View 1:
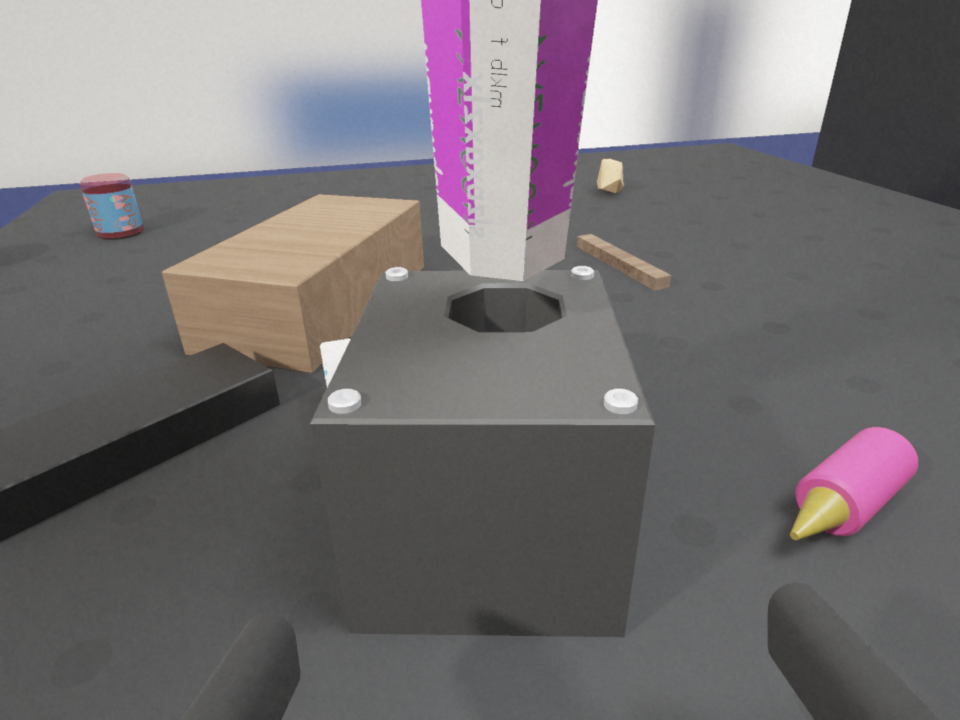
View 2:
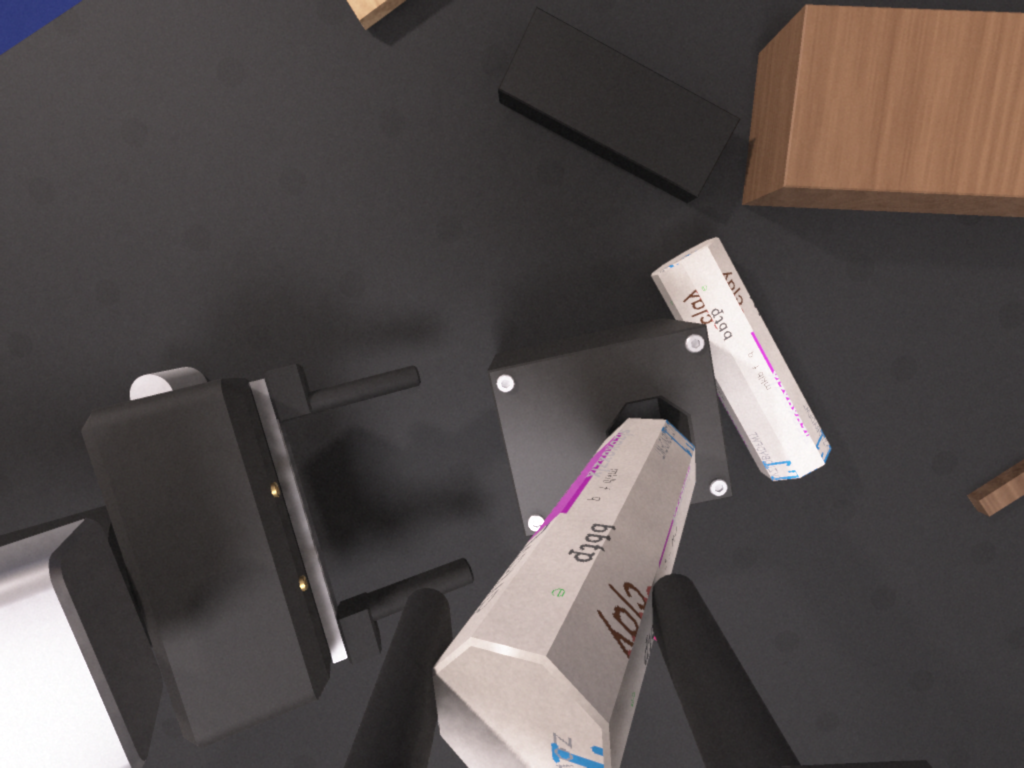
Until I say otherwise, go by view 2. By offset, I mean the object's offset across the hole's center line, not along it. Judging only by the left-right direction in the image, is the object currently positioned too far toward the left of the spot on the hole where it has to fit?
Yes
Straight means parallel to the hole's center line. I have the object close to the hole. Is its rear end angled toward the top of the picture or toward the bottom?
Bottom
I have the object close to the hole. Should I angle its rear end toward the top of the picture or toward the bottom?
Top
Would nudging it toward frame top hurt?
No
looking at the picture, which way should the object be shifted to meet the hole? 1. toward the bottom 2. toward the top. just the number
2
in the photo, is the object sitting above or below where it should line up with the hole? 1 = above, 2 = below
2
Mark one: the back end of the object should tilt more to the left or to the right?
right
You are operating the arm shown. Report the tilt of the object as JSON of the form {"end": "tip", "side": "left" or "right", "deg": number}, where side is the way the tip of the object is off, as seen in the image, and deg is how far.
{"end": "tip", "side": "right", "deg": 23}
